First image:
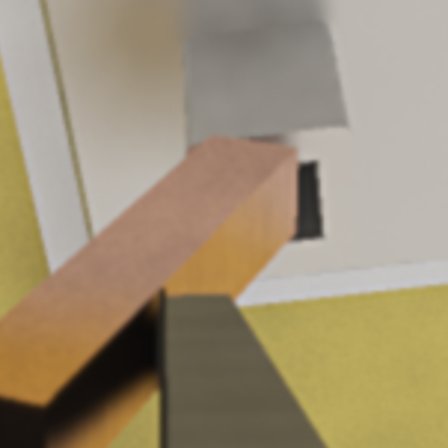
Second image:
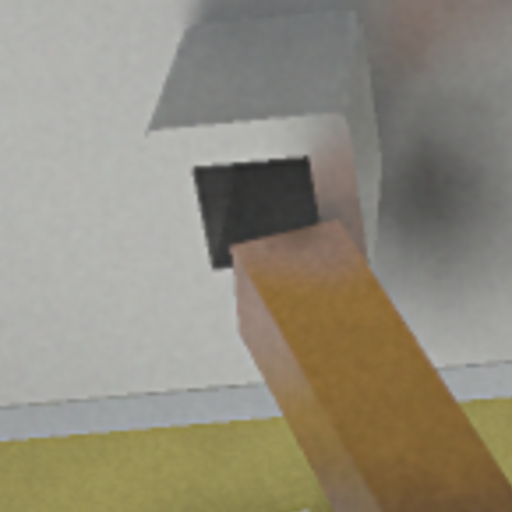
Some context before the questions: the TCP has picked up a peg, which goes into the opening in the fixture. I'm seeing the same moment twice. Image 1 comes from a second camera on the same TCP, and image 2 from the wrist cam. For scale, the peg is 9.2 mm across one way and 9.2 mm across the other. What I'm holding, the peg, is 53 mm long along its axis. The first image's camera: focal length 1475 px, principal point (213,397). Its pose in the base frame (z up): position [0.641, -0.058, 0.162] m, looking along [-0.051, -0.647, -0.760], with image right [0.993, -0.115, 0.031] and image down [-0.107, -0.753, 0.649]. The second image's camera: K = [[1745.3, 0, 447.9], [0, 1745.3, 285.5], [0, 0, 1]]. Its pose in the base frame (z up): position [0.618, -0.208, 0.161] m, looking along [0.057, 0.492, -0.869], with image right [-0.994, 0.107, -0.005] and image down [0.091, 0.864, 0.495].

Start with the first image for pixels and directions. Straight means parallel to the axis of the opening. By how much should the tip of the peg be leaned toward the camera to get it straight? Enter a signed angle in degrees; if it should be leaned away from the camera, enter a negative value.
12.3°
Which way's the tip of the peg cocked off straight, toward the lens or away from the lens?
Away
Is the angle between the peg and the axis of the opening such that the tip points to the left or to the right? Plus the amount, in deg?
23.1 degrees right
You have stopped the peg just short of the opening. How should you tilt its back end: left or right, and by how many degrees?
Right, 23.1°
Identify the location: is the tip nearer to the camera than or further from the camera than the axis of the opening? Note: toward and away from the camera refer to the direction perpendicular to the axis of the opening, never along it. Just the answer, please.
Nearer
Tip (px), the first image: (253,184)
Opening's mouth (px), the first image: (274,205)
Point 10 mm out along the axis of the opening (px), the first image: (281,260)
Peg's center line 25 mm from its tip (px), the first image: (150,286)
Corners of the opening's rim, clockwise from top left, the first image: (223,170), (318,159), (324,238), (233,248)
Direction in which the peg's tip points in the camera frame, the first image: [0.38, -0.48, 0.79]
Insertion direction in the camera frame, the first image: [-0.03, -0.65, 0.76]
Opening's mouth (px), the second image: (259,214)
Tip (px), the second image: (288,276)
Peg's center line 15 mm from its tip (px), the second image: (354,388)
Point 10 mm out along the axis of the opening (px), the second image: (247,272)
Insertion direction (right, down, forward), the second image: [0.00, -0.50, 0.87]
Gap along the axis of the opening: 2.8 mm
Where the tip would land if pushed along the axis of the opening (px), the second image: (290,260)
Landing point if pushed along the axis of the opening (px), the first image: (252,169)
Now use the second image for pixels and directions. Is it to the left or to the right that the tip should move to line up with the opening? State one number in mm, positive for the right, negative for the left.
-3.3
